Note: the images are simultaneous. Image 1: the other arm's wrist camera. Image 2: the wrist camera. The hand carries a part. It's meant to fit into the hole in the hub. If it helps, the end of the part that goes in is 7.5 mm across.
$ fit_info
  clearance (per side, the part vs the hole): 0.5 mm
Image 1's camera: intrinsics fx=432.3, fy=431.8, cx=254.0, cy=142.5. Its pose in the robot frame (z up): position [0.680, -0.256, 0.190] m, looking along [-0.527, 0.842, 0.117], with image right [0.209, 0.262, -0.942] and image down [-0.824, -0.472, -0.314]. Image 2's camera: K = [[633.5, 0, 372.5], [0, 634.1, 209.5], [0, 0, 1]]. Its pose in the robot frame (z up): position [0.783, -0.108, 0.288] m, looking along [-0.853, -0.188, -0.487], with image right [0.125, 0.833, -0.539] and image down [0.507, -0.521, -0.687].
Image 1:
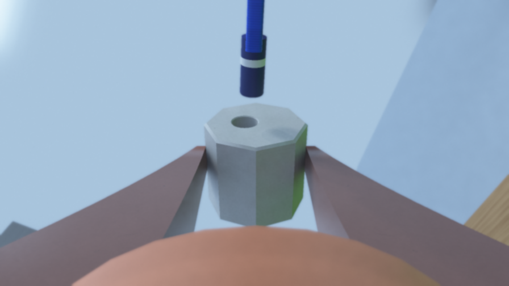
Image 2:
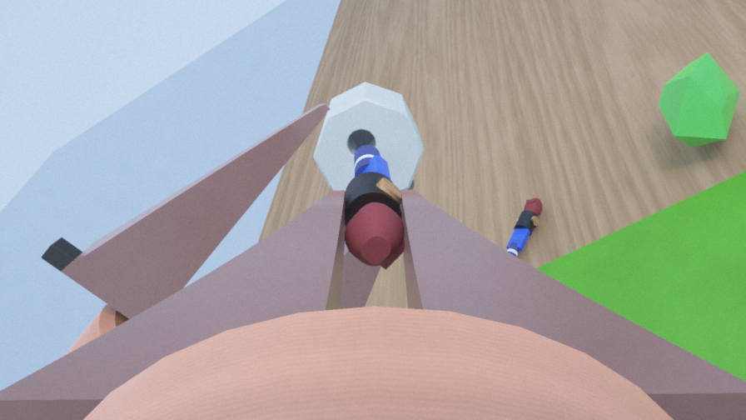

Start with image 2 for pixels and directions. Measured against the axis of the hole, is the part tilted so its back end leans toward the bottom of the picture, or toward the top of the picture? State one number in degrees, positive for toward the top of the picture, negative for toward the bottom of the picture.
-2
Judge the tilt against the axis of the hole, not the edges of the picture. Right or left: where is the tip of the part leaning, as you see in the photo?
left
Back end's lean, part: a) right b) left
a
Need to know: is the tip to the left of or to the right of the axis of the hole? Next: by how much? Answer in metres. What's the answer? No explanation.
0.0017 m right
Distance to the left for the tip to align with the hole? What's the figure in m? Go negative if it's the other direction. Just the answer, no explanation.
0.0017
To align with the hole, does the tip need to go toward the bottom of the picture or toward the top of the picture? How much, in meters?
0.0014 m up
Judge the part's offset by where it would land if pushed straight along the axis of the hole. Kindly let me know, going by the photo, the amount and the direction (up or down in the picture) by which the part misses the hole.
Down, 1.4 mm
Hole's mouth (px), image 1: (244, 121)
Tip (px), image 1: (251, 93)
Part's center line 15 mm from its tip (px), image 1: (253, 46)
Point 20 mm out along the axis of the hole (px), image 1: (244, 62)
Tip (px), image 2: (367, 157)
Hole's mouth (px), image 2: (361, 143)
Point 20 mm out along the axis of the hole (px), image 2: (360, 162)
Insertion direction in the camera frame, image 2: [0.00, -0.34, 0.94]
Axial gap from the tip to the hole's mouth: 0.0099 m
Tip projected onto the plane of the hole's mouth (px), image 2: (367, 148)
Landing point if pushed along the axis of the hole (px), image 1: (251, 121)
